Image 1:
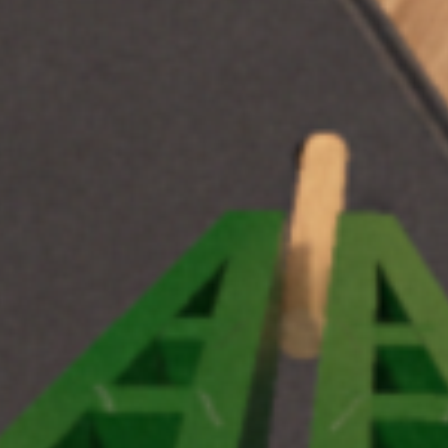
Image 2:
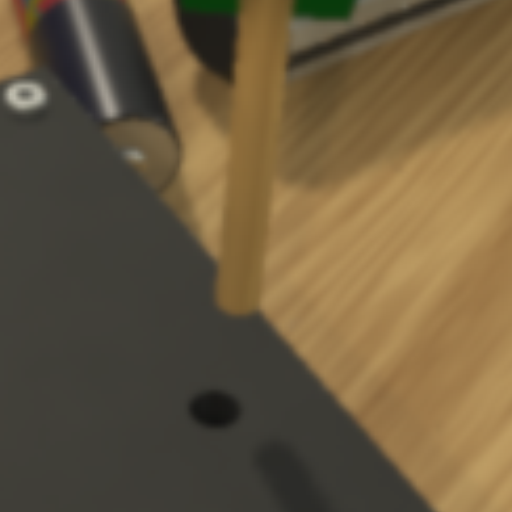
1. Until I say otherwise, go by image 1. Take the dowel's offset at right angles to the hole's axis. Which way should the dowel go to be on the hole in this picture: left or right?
left
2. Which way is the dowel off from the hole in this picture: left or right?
right
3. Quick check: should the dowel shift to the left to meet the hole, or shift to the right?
It should shift to the left.
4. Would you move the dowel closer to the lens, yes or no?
No
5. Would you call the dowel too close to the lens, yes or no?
Yes
